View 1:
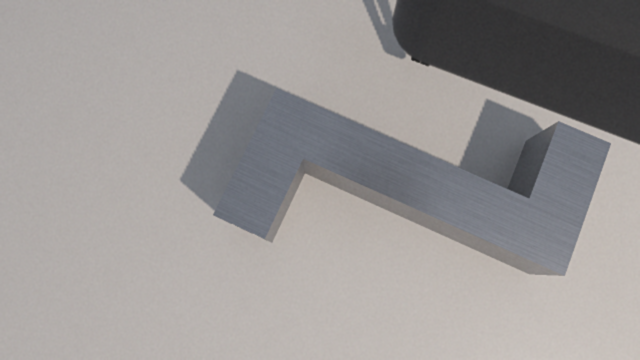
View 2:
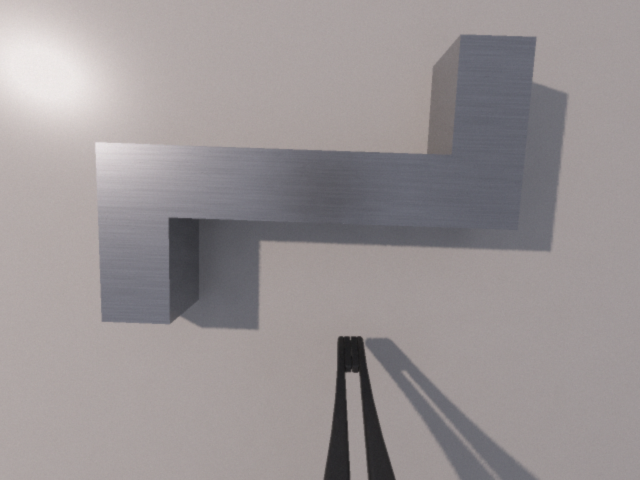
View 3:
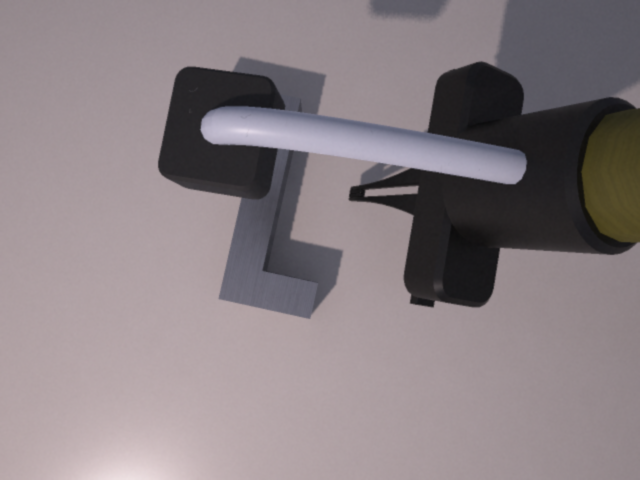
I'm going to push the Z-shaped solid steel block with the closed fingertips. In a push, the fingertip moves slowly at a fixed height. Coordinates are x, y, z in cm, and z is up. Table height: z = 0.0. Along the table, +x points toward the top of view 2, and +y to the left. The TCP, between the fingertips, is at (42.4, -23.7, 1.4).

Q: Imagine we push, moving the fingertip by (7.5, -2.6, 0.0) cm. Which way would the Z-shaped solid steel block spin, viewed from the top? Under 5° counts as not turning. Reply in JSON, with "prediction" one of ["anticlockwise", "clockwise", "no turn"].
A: {"prediction": "anticlockwise"}

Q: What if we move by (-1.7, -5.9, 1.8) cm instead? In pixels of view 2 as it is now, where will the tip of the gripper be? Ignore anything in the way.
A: (520, 404)
